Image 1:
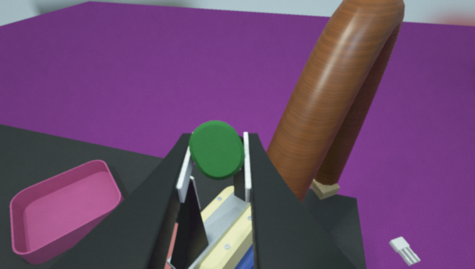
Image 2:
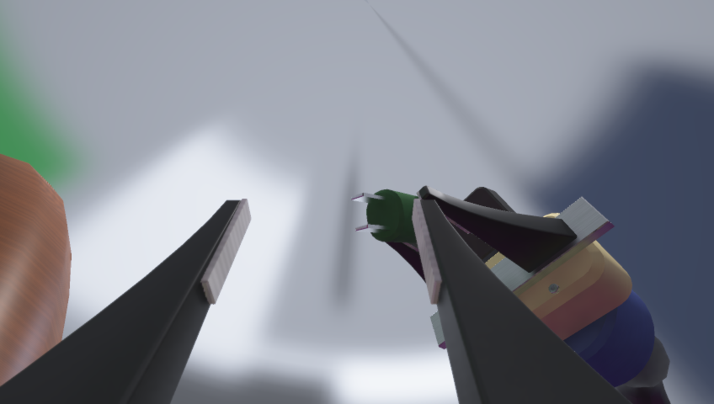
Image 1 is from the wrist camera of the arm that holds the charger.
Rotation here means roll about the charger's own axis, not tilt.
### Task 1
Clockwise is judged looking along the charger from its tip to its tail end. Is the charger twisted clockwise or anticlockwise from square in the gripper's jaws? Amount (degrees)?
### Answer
clockwise, 29°

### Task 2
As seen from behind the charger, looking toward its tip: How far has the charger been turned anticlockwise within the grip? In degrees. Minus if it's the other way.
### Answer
29

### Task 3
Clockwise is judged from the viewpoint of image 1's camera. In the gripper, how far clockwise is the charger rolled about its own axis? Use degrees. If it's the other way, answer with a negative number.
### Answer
-29

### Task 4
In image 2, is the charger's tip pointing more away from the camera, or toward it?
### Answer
toward
